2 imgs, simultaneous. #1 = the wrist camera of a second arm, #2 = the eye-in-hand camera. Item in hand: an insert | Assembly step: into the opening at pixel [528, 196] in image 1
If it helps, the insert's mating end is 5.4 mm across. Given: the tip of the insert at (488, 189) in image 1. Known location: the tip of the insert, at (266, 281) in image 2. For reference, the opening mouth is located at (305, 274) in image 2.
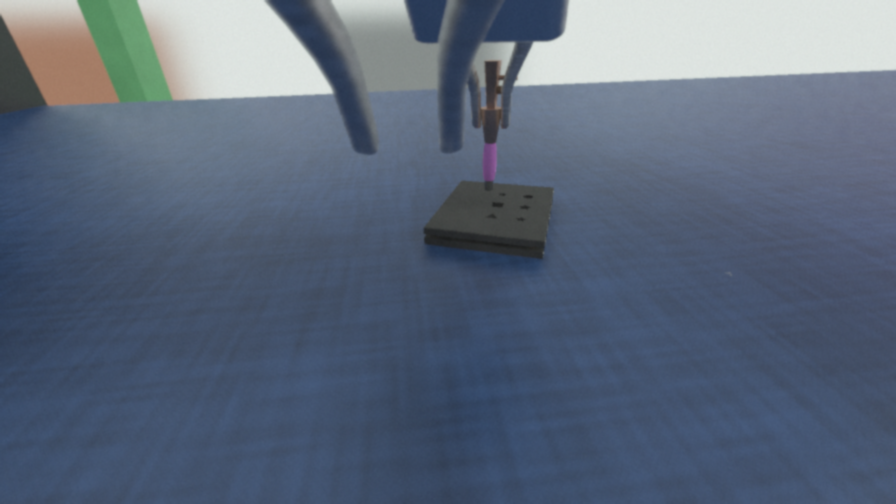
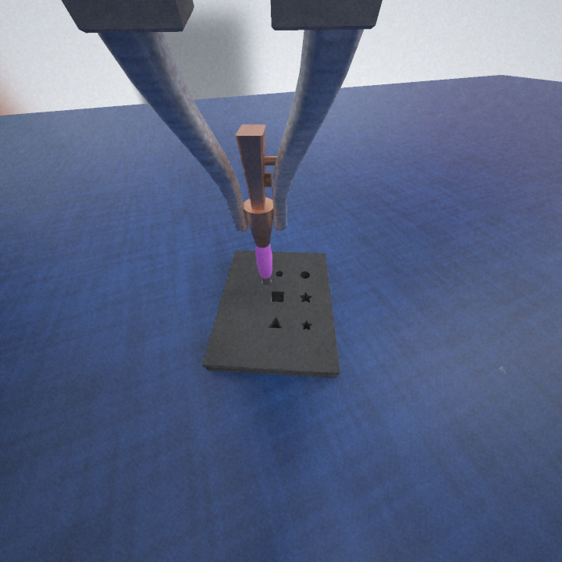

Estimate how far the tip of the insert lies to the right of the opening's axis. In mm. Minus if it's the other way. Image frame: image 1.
-24.7

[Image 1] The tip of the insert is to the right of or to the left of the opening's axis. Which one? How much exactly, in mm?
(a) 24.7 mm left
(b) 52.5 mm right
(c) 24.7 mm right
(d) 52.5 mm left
a

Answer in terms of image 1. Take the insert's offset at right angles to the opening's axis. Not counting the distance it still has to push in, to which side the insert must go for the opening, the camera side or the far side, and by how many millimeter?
To the far side, 9.1 mm.

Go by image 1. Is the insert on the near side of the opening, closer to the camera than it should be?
Yes

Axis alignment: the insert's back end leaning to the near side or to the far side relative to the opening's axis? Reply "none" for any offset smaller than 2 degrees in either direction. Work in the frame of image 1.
none
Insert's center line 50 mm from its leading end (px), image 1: (491, 103)
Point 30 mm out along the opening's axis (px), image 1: (532, 149)
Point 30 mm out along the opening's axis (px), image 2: (310, 238)
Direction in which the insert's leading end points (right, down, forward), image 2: [0.00, 0.63, 0.77]
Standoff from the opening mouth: 7.3 mm
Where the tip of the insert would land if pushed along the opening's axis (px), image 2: (267, 288)
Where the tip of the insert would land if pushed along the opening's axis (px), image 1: (488, 200)
